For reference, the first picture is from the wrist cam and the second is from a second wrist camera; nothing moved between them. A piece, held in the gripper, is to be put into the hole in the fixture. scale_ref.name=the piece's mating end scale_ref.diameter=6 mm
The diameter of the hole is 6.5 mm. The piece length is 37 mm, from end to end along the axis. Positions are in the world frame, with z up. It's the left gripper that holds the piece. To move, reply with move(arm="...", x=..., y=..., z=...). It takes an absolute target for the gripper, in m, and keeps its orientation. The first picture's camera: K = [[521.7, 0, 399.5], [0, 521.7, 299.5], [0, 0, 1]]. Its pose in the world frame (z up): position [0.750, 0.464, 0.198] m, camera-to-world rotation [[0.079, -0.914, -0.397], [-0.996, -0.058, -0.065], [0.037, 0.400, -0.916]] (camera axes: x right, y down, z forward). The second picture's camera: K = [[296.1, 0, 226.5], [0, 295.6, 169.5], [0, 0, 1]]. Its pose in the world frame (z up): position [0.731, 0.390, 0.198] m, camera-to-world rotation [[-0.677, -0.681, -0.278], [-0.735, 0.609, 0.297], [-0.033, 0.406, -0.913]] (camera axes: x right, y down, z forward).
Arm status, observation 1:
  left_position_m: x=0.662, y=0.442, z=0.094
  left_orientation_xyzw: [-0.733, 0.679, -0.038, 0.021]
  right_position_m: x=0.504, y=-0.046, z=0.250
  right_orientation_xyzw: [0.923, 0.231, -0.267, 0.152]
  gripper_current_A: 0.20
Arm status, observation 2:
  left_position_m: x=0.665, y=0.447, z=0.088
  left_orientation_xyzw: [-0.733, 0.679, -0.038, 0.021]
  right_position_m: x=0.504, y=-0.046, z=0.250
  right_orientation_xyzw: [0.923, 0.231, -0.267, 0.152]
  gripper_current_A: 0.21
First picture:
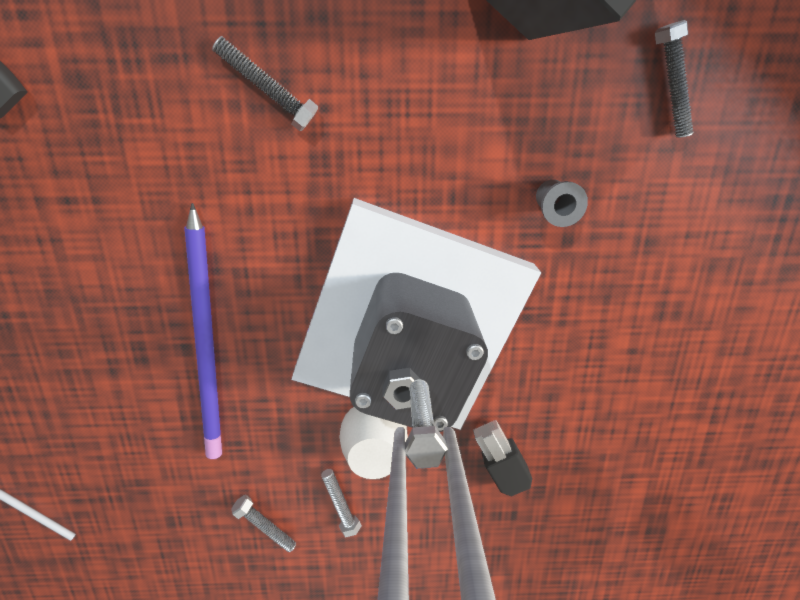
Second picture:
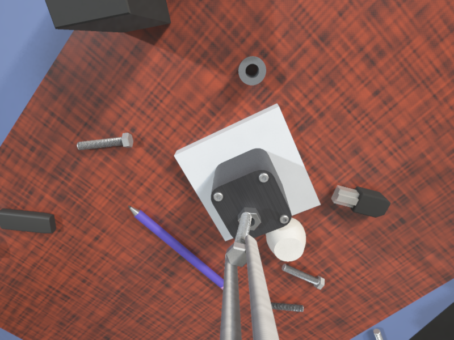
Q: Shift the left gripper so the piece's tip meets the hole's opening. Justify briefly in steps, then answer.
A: Now at x=0.665, y=0.447, z=0.088
Move by x=-0.008, y=0.004, z=-0.008
x: 0.665 - 0.008 = 0.657
y: 0.447 + 0.004 = 0.451
z: 0.088 - 0.008 = 0.080
Final answer: move(arm="left", x=0.657, y=0.451, z=0.080)
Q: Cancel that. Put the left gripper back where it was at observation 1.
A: move(arm="left", x=0.662, y=0.442, z=0.094)
